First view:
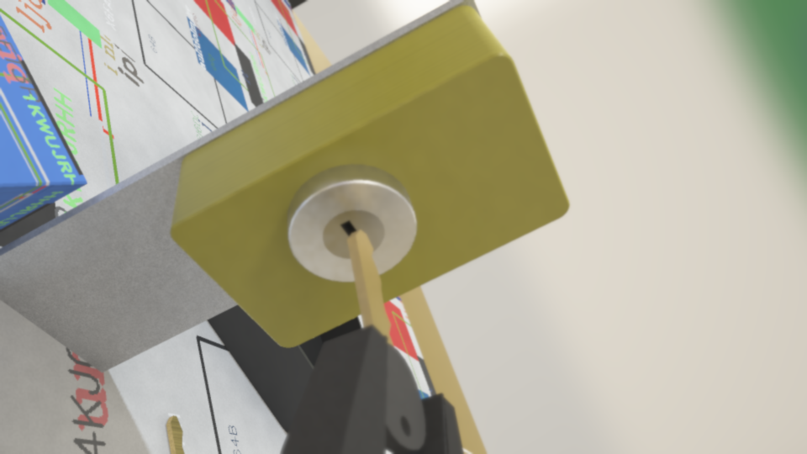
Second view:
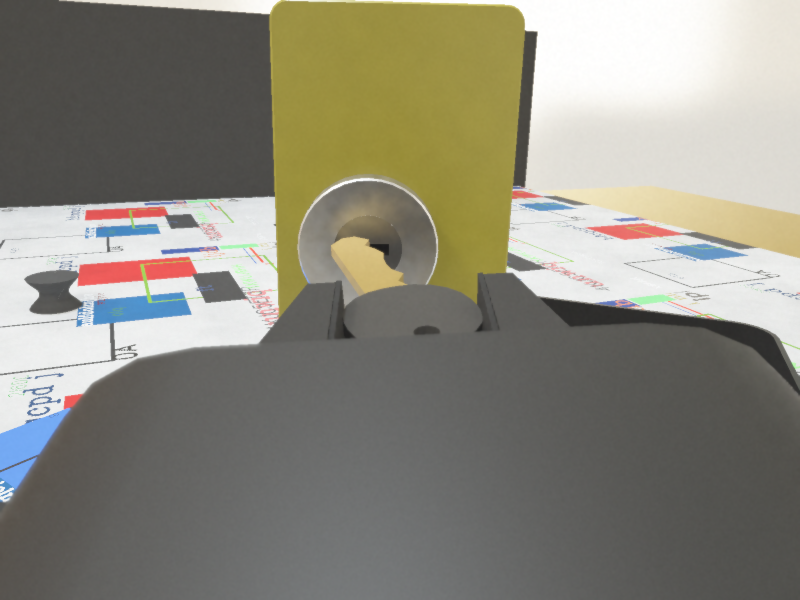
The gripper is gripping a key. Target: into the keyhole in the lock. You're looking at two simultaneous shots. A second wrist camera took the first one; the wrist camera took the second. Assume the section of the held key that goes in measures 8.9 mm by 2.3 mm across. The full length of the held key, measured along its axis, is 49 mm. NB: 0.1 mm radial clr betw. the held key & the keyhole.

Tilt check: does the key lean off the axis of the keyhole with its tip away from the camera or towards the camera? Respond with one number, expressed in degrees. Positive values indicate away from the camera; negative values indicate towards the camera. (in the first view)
-19
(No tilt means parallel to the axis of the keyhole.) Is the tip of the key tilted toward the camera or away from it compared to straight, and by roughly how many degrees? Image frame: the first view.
Toward the camera, 19°
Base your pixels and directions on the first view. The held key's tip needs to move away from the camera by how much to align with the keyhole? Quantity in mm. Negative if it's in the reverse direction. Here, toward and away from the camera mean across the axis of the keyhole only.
4.7
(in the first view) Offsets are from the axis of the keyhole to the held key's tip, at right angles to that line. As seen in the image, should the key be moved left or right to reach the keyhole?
Left
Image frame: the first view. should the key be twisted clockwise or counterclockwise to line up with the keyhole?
clockwise
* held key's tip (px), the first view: [359, 233]
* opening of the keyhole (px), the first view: [353, 235]
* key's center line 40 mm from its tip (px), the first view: [393, 404]
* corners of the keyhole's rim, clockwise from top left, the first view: [339, 224], [349, 219], [367, 245], [358, 249]
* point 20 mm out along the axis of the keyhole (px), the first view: [365, 292]
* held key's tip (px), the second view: [348, 242]
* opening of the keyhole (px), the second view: [367, 249]
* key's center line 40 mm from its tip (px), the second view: [415, 327]
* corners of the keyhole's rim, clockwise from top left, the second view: [346, 243], [389, 244], [388, 255], [346, 254]
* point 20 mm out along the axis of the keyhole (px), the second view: [365, 274]
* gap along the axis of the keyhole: 5.7 mm
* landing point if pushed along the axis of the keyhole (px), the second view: [349, 236]
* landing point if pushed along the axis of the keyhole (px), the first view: [356, 218]
